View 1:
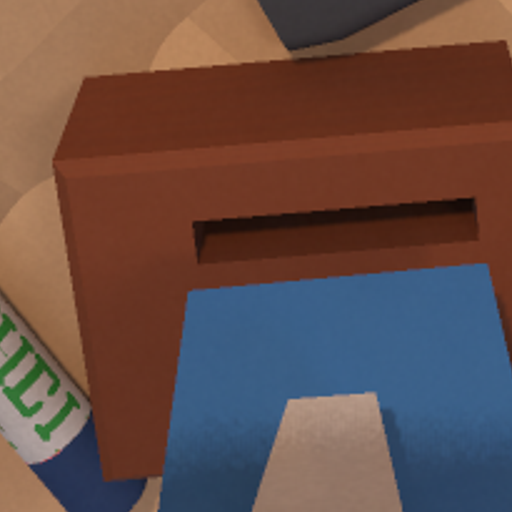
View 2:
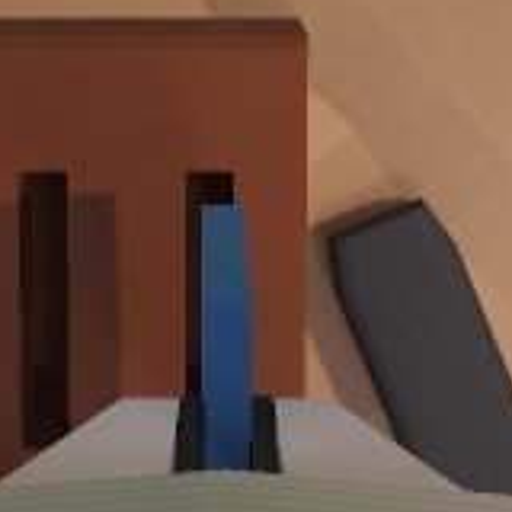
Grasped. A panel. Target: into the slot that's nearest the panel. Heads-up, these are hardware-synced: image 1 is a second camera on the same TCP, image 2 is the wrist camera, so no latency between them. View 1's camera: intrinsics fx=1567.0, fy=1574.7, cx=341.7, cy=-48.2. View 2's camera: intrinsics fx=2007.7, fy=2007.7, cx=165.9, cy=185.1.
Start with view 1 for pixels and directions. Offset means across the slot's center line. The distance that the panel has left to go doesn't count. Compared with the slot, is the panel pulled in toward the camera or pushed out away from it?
Pulled in

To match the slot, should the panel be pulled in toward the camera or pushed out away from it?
Pushed out
